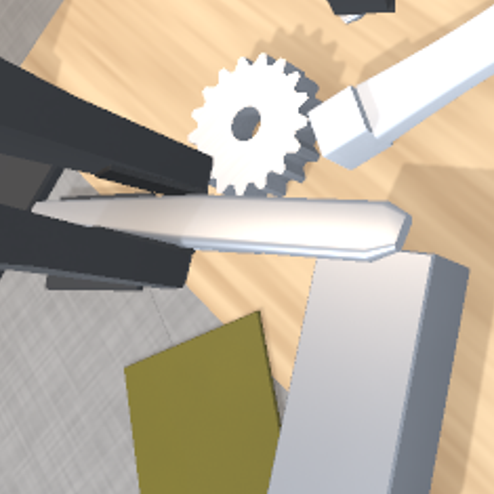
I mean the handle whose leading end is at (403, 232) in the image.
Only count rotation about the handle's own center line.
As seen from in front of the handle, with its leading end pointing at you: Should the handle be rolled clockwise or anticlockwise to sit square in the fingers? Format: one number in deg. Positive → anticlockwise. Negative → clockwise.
17
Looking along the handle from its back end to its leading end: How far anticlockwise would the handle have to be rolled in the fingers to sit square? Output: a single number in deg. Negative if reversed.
-17
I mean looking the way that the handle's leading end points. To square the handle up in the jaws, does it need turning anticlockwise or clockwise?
clockwise
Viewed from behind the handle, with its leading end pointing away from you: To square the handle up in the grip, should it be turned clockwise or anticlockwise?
clockwise
